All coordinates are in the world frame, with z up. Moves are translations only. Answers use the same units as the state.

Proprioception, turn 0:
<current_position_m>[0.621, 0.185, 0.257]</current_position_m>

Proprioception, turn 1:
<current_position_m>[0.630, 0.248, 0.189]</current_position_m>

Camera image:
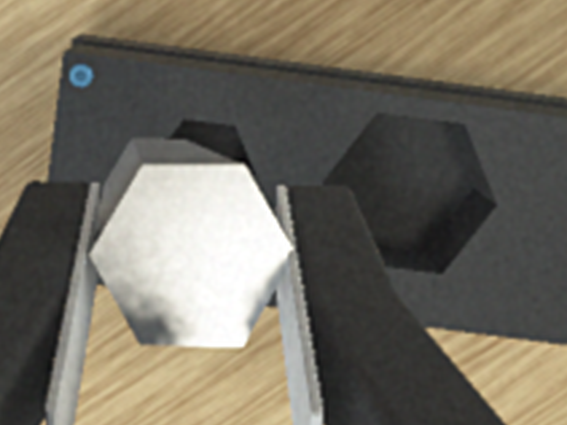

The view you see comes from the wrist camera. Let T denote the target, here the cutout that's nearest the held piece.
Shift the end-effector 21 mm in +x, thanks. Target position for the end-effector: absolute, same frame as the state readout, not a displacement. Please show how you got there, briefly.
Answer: Now at [0.630, 0.248, 0.189]
Move by [0.021, 0.000, 0.000]
x: 0.630 + 0.021 = 0.651
y: 0.248 + 0.000 = 0.248
z: 0.189 + 0.000 = 0.189
Answer: [0.651, 0.248, 0.189]
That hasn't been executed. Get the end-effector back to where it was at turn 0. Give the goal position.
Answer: [0.621, 0.185, 0.257]
